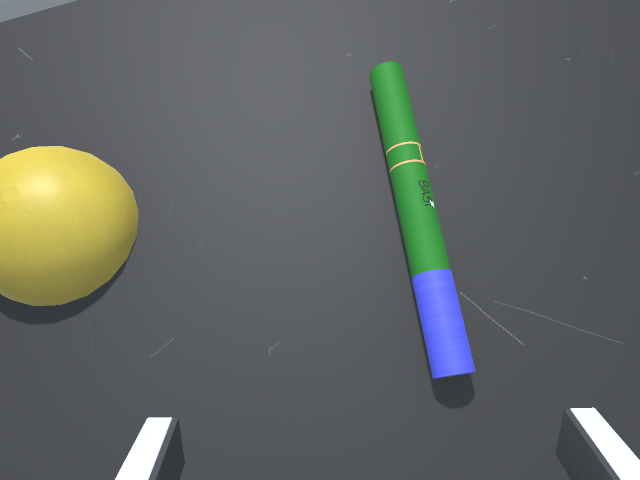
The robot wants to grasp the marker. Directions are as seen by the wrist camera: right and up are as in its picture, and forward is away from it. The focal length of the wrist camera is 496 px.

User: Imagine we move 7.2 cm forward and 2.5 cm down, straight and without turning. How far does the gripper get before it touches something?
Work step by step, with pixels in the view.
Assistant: Path of the gripper's tip: (370, 435) to (350, 425)
Height above the table: 9.4 cm to 1.8 cm
Nothing is in the way.
Answer: All the way

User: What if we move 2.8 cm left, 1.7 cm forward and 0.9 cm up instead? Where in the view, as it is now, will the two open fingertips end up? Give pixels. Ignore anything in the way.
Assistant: (85, 372) and (408, 365)
